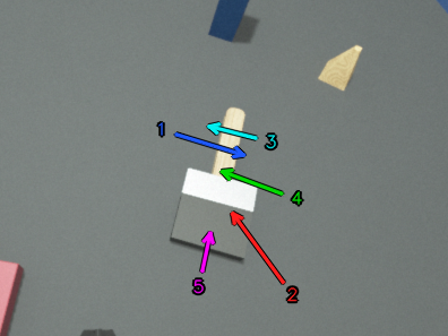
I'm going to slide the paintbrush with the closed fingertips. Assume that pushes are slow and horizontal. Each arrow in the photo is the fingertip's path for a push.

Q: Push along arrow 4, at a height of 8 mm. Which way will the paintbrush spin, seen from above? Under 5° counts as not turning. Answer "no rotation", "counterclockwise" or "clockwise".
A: counterclockwise
